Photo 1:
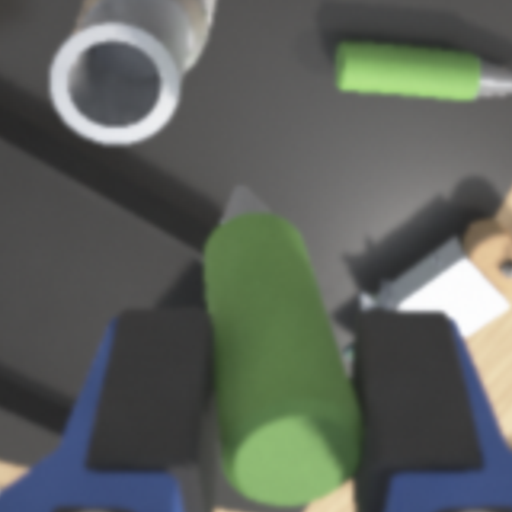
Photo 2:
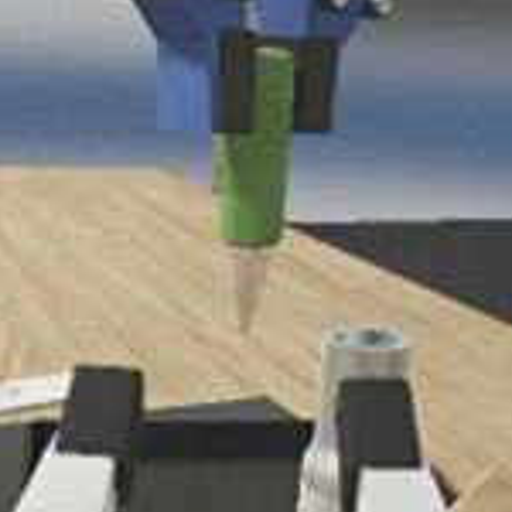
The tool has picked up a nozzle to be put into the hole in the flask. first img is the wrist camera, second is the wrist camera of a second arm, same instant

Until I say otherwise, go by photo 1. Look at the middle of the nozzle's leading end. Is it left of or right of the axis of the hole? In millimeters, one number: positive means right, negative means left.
21.7

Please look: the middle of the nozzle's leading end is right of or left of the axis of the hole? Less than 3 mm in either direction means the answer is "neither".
right

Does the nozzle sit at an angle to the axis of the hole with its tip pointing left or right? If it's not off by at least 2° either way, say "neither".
left

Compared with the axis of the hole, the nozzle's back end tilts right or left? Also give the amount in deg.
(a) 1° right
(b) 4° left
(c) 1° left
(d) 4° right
d

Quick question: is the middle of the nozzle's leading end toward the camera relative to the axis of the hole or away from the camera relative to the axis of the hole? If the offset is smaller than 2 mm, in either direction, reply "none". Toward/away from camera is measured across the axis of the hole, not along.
away

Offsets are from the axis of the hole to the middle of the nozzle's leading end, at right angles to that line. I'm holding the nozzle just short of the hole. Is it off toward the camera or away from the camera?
It's off away from the camera.

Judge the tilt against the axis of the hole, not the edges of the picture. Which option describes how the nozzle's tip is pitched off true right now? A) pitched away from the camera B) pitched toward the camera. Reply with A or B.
A
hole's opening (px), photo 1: (113, 85)
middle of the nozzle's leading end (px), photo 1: (241, 191)
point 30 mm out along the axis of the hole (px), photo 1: (67, 188)
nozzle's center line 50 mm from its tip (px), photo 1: (285, 404)
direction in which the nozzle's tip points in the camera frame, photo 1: [-0.13, -0.60, 0.79]
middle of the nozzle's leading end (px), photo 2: (244, 332)
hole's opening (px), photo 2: (367, 338)
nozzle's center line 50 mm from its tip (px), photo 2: (259, 92)
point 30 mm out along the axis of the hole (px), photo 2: (377, 194)
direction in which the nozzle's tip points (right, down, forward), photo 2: [-0.05, 0.96, 0.26]
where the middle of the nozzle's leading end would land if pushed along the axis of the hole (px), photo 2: (244, 333)
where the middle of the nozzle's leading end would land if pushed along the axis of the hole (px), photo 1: (241, 190)
